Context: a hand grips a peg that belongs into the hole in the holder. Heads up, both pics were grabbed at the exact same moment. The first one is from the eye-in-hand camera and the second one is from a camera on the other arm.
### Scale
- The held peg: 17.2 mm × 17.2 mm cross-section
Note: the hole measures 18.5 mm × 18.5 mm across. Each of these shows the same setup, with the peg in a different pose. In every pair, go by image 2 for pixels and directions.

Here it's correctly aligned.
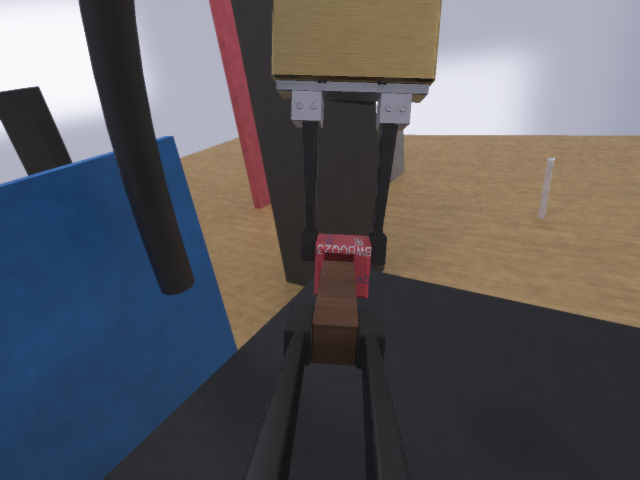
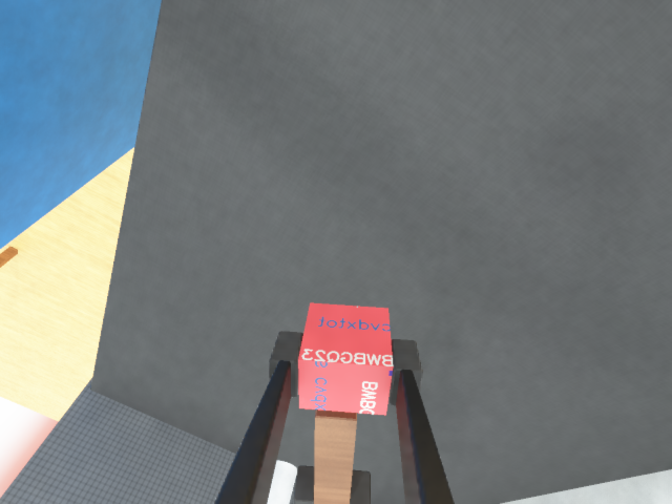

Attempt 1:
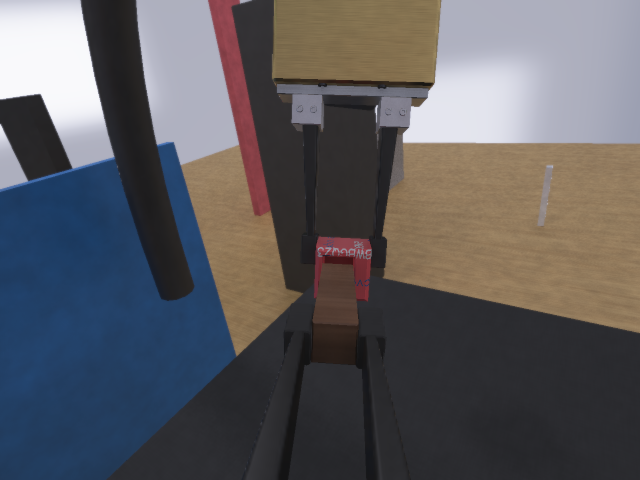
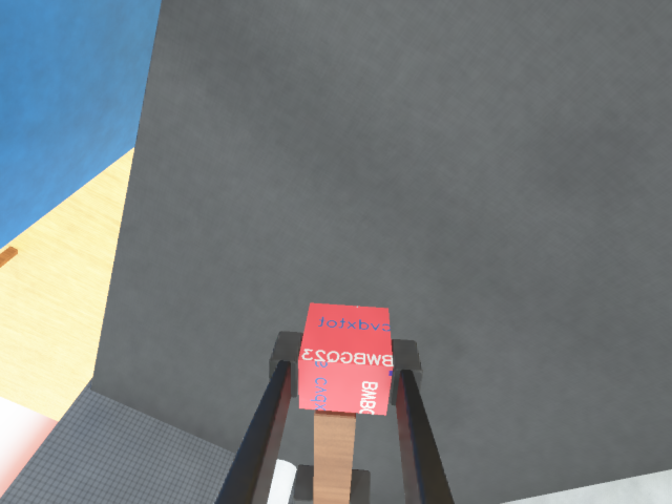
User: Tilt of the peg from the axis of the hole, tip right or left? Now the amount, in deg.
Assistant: 0°
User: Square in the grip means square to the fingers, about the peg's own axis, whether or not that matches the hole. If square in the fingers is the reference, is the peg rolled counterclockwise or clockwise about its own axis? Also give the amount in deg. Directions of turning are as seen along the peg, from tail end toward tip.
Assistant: 0°
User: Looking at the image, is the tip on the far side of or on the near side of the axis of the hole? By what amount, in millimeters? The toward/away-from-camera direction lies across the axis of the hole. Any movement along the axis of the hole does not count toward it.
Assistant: 0 mm
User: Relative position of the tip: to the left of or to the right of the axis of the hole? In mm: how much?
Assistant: 0 mm
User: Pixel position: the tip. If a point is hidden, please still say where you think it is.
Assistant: [336, 399]
